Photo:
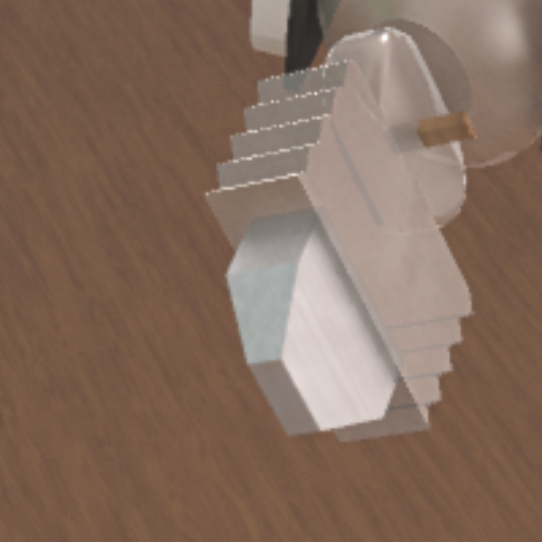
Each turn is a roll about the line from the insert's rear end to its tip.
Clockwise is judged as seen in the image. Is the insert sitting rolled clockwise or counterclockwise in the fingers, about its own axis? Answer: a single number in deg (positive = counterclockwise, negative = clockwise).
30

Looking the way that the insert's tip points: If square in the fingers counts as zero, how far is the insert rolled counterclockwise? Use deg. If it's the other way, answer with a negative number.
-30

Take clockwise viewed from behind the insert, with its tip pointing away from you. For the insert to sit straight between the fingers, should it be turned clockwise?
no

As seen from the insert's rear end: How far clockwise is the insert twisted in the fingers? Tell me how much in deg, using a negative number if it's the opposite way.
30
